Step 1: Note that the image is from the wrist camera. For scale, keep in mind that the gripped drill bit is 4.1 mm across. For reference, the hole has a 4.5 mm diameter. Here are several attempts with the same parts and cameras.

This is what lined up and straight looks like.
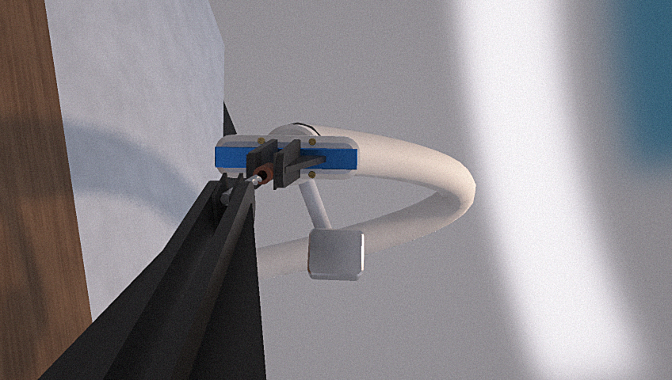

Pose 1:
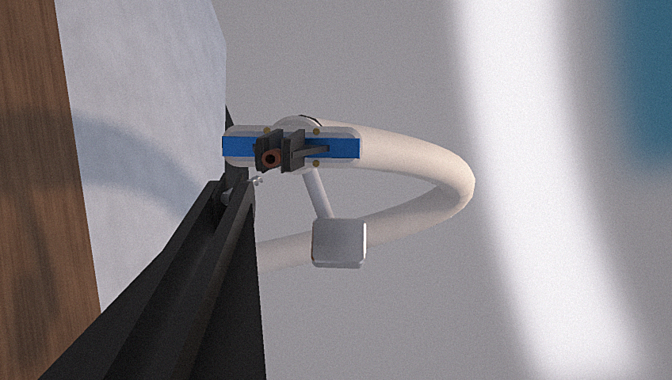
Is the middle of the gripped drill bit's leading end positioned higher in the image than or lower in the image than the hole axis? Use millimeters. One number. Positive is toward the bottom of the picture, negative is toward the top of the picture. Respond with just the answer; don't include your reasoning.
7.0

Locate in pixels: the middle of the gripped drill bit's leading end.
(259, 179)

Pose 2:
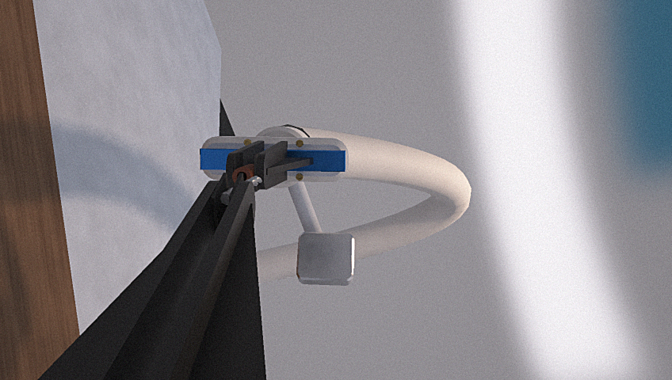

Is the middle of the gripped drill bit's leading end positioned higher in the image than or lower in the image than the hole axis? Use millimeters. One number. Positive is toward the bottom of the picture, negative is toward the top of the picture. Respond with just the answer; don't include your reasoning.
0.6

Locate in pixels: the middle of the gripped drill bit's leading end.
(257, 179)

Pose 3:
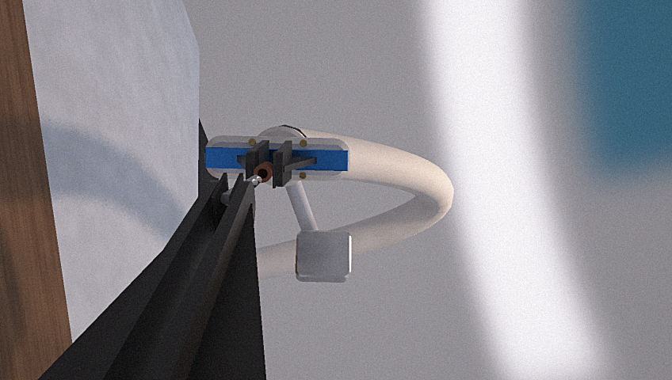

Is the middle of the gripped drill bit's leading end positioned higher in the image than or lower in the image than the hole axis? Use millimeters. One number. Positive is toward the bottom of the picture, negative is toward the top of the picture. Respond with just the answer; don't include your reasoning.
0.9

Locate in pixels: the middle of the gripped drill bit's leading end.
(257, 178)

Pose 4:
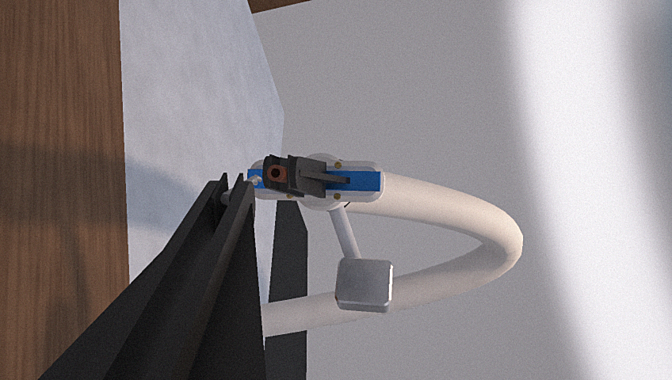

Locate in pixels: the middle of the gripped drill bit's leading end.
(257, 178)
